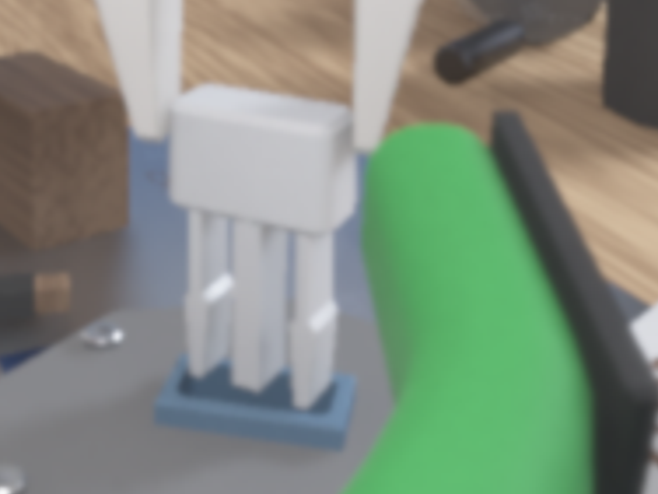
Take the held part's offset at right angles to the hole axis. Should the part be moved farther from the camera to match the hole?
No

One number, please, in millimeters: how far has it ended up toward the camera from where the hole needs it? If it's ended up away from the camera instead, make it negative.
-1.7 mm

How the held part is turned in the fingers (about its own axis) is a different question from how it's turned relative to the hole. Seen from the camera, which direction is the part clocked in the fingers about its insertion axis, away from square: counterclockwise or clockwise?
clockwise

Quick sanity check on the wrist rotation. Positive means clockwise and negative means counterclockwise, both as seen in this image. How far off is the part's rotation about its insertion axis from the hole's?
15°

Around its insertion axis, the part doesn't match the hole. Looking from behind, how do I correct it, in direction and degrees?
Counter-clockwise by 15°
